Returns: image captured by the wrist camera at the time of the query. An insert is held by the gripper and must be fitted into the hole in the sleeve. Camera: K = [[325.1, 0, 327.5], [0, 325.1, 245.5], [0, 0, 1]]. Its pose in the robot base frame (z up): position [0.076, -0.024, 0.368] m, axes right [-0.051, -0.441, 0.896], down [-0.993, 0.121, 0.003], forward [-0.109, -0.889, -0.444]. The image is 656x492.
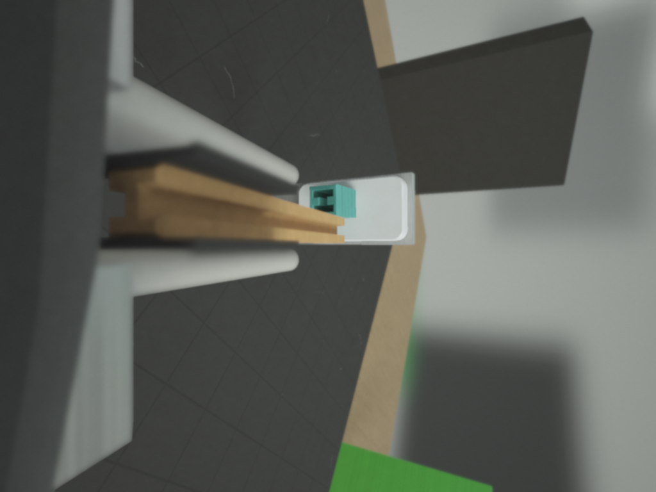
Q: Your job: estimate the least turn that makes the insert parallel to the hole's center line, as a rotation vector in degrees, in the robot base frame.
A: [-8, 1, 2]
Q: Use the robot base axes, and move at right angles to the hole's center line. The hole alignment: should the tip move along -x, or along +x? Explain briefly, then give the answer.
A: Move toward the bottom of the picture ≈ -11.3 mm, along [-0.99, 0.08, -0.13]
Move to the far side ≈ 11.5 mm, along [0.13, -0.01, -0.99]
x: -11.3 × -0.99 + 11.5 × 0.13 = 12.7 mm
Answer: +x
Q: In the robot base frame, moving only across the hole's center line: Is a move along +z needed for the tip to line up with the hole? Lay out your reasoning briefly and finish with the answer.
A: Move toward the bottom of the picture ≈ -11.3 mm, along [-0.99, 0.08, -0.13]
Move to the far side ≈ 11.5 mm, along [0.13, -0.01, -0.99]
z: -11.3 × -0.13 + 11.5 × -0.99 = -9.9 mm
Answer: No
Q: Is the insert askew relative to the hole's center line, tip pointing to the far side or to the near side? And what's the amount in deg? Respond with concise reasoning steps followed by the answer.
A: Tip at [333, 230]
50 mm back along its center line: [266, 221]
If it were straight, that would be at [242, 230]
The difference has a component of 22.0 px to the near side
At about 3.44 px/mm, that's 22.0 / 3.44 = 6.4 mm
Its rear end leans asin(6.4 / 50) = 7° that way, so its tip points to the far side
Answer: 7° to the far side
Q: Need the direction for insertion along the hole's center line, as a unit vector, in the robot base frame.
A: [-0.08, -1.00, 0.00]
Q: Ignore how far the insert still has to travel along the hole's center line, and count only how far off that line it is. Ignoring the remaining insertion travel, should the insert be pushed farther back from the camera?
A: Yes.
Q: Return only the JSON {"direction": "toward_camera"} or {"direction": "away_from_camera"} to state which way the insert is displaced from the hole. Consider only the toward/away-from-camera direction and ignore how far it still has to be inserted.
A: {"direction": "toward_camera"}
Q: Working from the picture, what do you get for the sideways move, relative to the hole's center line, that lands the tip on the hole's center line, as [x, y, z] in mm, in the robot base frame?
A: [12.6, -1.0, -10.0]
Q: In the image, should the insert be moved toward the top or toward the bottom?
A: Top
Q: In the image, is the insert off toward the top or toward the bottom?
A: Bottom
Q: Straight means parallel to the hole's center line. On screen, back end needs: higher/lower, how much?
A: Lower, 3°
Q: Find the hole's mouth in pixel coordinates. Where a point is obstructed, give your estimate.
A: [322, 200]
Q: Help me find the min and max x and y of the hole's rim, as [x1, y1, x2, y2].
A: [312, 188, 333, 212]
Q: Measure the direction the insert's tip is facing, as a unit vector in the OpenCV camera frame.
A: [0.32, 0.00, 0.95]
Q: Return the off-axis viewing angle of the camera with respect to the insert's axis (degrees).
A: 18
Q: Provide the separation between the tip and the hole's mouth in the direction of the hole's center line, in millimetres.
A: 11.3
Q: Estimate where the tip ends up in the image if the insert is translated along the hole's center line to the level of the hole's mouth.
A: [345, 230]
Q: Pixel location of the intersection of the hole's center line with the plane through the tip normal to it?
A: [309, 198]
